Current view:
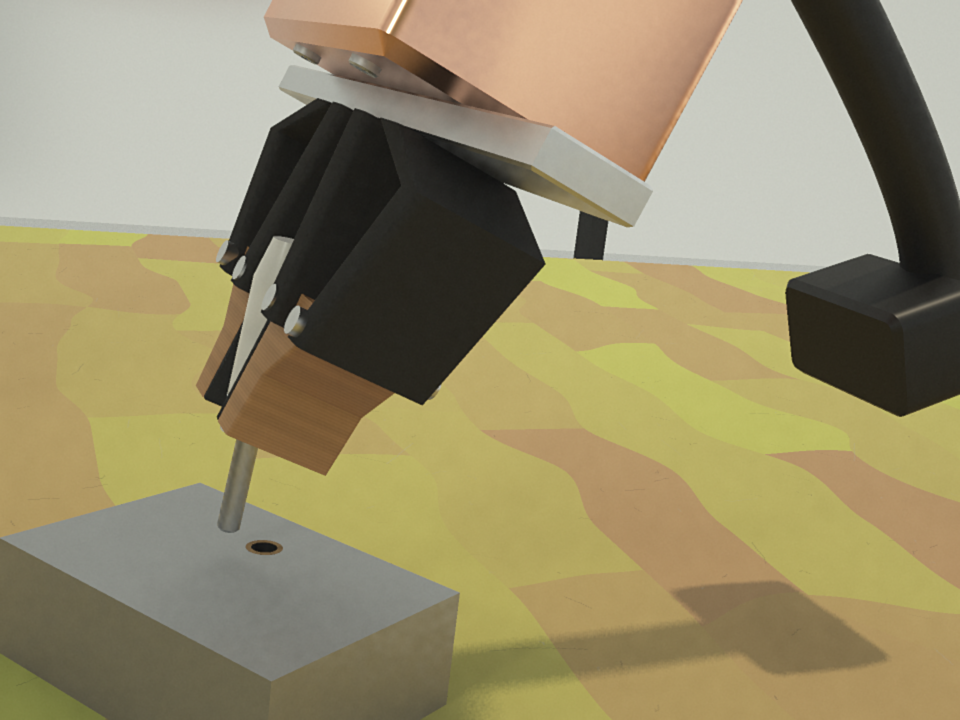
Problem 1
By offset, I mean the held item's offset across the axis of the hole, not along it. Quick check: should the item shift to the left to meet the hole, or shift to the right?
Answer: It should shift to the right.
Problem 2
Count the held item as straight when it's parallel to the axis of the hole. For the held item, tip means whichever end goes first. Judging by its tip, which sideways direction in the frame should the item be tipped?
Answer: Right
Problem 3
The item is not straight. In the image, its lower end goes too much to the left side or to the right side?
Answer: left
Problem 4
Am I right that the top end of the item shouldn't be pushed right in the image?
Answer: Yes
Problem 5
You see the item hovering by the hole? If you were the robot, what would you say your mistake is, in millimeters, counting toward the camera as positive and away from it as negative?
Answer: +1.7 mm
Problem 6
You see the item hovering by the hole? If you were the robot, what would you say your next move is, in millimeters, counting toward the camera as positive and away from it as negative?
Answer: -1.7 mm
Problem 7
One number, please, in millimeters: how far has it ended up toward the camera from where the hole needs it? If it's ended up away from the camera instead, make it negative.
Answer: +1.7 mm
